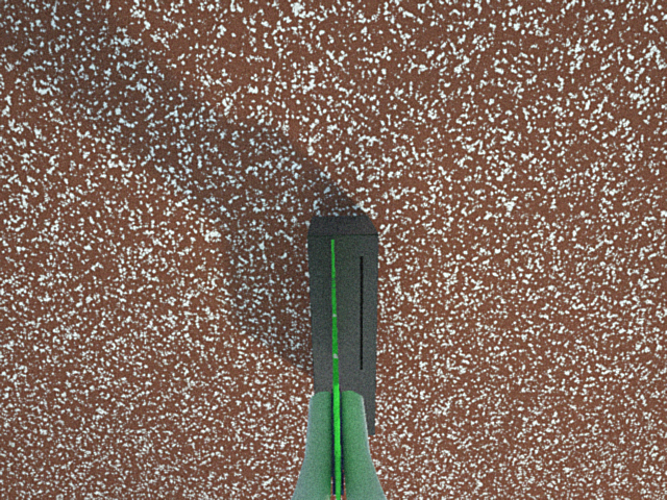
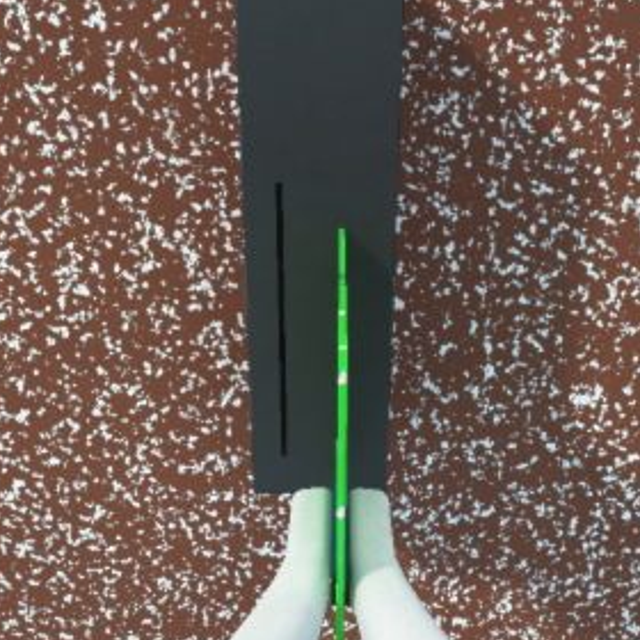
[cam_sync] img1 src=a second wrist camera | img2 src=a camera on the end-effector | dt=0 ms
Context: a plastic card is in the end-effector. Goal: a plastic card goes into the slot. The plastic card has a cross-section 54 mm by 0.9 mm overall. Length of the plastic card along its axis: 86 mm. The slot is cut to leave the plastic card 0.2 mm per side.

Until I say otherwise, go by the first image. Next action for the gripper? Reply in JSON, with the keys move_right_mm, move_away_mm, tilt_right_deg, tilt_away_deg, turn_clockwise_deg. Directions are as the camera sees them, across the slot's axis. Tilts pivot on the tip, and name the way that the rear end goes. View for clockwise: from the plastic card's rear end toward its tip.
{"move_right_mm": 10.9, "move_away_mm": 8.6, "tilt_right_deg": 0, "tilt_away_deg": 0, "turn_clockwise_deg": 0}
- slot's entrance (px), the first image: (361, 316)
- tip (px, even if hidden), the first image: (334, 300)
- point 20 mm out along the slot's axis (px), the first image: (366, 341)
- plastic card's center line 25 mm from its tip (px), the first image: (334, 331)
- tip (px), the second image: (340, 367)
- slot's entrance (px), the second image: (281, 329)
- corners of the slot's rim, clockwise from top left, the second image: (275, 189), (282, 189), (287, 451), (281, 451)
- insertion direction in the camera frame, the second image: [-0.02, -0.44, 0.90]
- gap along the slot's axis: 0 mm
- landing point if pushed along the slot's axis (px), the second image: (340, 367)
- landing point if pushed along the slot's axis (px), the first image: (334, 300)
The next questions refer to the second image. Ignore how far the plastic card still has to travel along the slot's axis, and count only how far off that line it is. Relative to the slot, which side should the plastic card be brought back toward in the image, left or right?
Left
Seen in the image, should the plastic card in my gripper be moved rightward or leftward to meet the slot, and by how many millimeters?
Leftward, 12 mm
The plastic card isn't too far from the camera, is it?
Yes, it is.
